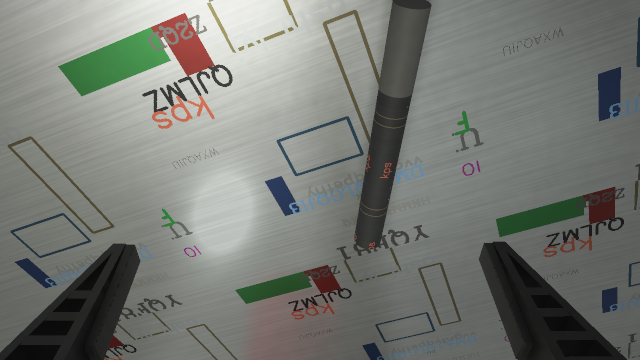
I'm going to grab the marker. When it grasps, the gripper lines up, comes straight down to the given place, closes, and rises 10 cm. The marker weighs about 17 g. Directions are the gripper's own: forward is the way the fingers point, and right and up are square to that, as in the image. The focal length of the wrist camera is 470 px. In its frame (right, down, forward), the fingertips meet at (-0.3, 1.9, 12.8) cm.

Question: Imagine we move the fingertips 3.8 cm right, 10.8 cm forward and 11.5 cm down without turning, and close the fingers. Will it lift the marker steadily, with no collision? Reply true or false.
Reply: false
